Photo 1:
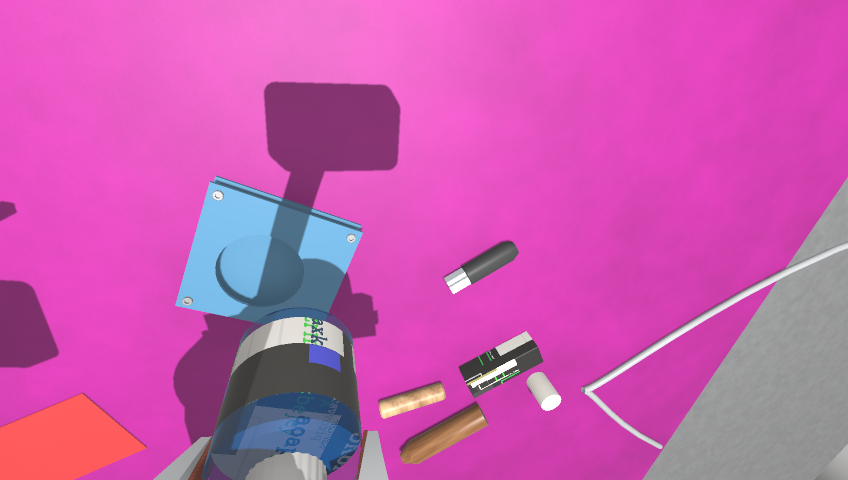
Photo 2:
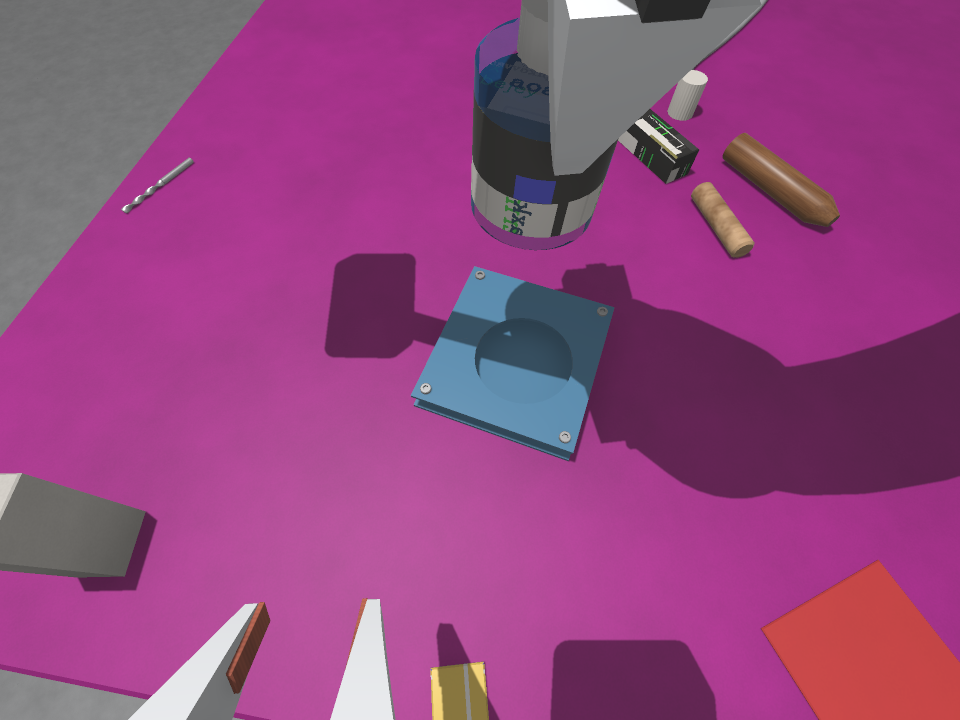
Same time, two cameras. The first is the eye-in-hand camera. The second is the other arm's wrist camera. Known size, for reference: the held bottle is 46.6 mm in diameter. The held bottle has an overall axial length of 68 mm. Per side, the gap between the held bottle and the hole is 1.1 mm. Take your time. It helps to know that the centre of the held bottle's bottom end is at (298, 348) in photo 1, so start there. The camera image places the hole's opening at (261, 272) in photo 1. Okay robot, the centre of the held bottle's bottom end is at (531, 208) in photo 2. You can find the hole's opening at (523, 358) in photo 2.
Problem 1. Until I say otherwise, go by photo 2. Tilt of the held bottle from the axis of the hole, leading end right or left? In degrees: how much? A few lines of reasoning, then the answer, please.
Leading end at (531, 208)
30 mm back along its center line: (543, 137)
If it were straight, that would be at (540, 137)
The difference has a component of 3.1 px right
At about 3.05 px/mm, that's 3.1 / 3.05 = 1.0 mm
Its tail end leans asin(1.0 / 30) = 2° that way, so its leading end points left
Final answer: 2° left
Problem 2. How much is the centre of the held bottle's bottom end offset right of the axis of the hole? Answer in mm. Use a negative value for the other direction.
-6.7
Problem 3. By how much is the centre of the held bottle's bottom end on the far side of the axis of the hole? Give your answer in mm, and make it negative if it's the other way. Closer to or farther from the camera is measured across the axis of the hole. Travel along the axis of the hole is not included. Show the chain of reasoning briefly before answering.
Photo 2: leading end at (531, 208), hole at (523, 358)
Photo 1: leading end at (298, 348), hole at (261, 272)
Let g be the gap along the axis, d the offset away from photo 2's camera, and s the offset to the right in photo 2
s ≈ -6.7 mm
In photo 2 it looks 57.7 mm out along the axis: 0.5 g + 0.87 d + 0.03 s = 57.7
In photo 1 it looks 27.8 mm out along the axis: 0.51 g - 0.14 d + 0.85 s = 27.8
Solving: g = 72.5 mm, d = 24.9 mm
Final answer: 24.9
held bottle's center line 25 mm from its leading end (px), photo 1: (294, 395)
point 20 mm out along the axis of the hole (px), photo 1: (255, 290)
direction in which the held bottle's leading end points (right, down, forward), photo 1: [-0.23, -0.45, 0.86]
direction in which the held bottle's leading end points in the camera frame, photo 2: [-0.04, 0.49, 0.87]
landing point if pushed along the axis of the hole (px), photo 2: (516, 315)
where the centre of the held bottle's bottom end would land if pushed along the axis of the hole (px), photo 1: (306, 267)
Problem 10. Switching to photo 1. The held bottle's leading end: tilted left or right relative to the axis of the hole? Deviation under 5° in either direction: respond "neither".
neither
